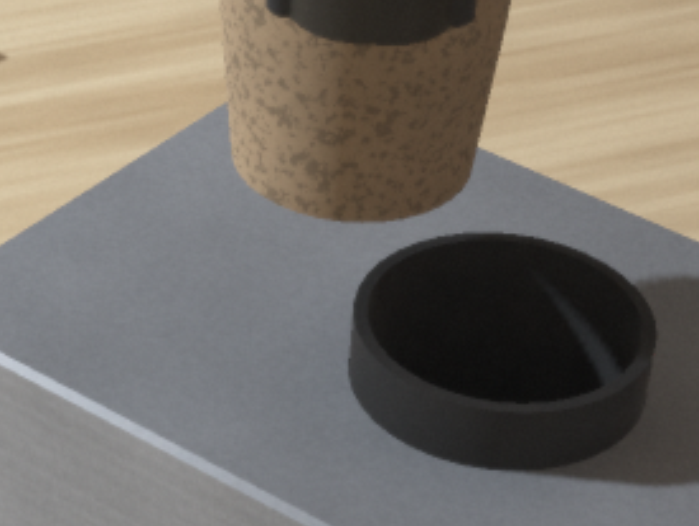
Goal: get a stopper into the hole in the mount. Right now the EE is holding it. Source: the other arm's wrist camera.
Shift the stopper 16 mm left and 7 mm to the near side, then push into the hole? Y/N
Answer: No. That move goes the wrong way. Shift the stopper 16 mm right and 7 mm to the near side. Then guide it straight in.
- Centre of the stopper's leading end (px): [352, 155]
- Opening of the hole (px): [505, 318]
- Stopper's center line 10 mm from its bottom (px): [359, 63]
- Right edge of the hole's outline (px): [642, 332]
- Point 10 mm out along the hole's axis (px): [516, 232]
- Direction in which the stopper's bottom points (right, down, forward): [-0.05, 0.73, 0.68]
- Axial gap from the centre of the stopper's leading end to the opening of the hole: 12 mm
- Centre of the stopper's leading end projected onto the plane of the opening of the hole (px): [344, 258]
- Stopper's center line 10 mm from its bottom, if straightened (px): [359, 63]
